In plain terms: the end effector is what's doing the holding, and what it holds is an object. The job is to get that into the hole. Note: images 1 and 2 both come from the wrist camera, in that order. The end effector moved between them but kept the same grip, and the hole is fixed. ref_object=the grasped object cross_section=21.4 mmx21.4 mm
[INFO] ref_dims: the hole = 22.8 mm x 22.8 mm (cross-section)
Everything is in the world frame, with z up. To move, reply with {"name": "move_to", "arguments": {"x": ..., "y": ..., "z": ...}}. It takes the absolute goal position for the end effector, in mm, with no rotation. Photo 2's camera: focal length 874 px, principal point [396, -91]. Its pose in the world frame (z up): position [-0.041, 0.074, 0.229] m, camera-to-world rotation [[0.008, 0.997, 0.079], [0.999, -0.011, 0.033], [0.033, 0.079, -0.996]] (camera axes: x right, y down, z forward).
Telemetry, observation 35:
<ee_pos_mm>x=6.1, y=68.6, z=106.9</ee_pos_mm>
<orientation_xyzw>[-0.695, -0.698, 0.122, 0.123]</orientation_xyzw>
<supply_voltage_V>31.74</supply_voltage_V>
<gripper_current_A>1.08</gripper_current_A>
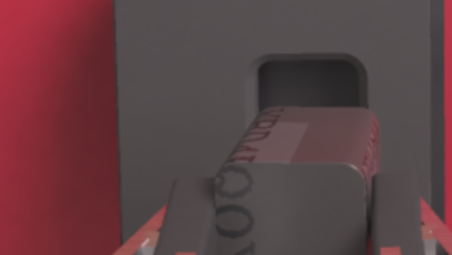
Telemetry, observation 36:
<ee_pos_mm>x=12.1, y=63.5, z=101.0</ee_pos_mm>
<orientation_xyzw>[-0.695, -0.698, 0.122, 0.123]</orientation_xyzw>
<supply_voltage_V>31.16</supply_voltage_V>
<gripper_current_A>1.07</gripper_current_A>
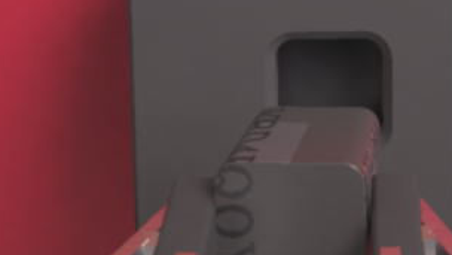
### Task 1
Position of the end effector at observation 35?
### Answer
x=6.1, y=68.6, z=106.9
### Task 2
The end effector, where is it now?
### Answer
x=12.1, y=63.5, z=101.0
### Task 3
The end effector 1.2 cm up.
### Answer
{"name": "move_to", "arguments": {"x": 12.1, "y": 63.5, "z": 113.0}}
